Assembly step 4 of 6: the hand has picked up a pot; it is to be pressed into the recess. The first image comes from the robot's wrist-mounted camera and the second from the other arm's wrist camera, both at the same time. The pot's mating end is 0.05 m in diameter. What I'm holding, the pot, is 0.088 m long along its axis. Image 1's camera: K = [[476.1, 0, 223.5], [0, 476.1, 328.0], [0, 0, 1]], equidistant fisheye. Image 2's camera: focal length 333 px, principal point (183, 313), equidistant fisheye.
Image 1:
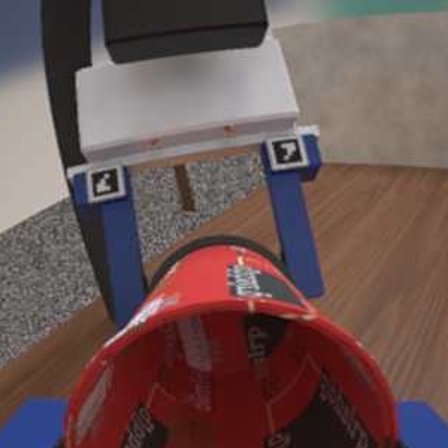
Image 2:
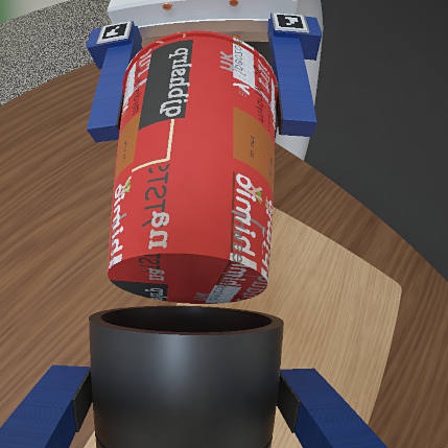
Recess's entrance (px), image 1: (223, 313)
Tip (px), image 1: (223, 312)
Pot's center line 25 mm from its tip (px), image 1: (225, 339)
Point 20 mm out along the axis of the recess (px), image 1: (224, 313)
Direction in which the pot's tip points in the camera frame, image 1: [-0.02, -0.37, 0.93]
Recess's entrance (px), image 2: (186, 316)
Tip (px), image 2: (187, 284)
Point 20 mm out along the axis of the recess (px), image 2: (187, 252)
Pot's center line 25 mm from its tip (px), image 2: (191, 214)
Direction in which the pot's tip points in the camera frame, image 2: [-0.07, 0.97, -0.21]
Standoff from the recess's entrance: 10.2 mm
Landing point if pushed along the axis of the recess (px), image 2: (186, 316)
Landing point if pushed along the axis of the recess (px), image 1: (223, 313)
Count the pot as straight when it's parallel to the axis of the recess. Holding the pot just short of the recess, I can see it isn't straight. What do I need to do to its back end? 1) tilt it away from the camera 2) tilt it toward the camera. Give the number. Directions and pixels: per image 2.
2
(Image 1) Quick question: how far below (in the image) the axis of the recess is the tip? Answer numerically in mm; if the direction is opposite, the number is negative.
-0.1
